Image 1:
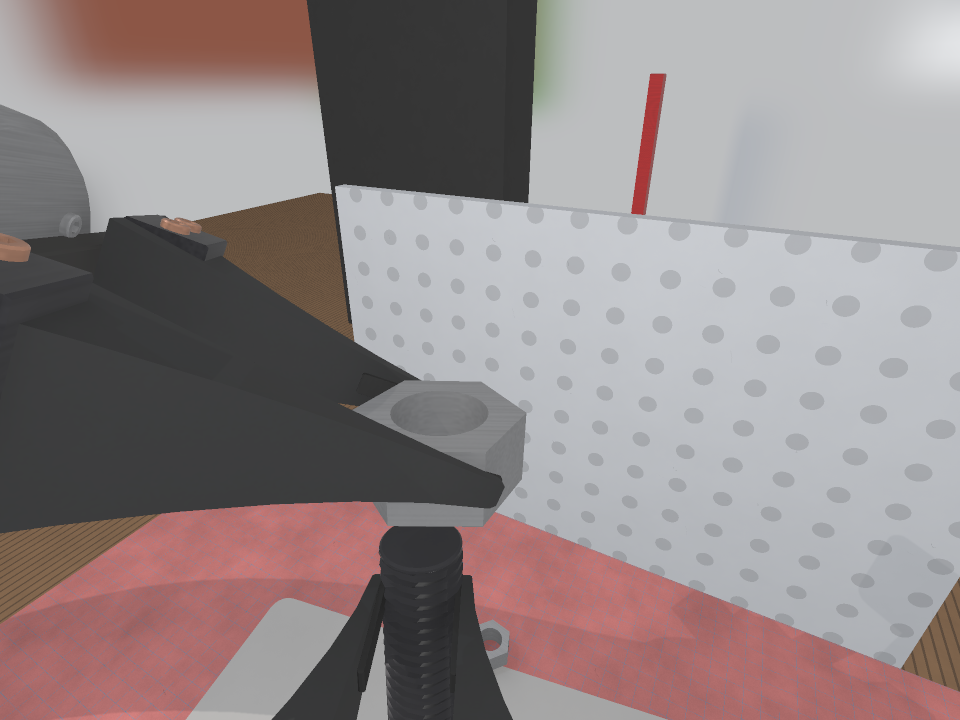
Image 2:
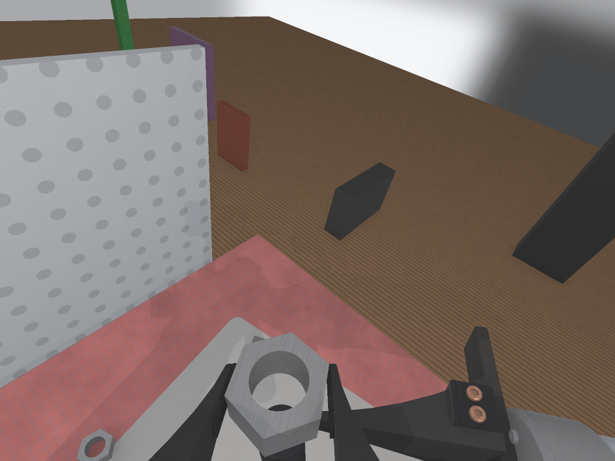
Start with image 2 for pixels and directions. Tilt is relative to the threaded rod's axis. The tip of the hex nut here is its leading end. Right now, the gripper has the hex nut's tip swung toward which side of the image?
Left
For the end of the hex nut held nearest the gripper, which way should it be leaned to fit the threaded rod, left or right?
left
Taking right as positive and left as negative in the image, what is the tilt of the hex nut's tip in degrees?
-4°
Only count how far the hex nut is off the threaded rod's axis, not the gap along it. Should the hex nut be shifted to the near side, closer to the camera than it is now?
Yes
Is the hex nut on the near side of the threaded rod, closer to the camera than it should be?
No
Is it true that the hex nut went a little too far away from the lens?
Yes
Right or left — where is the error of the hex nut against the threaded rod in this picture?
Right
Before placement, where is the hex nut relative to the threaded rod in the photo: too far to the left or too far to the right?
It's too far to the right.
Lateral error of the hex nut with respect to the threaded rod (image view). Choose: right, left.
Right
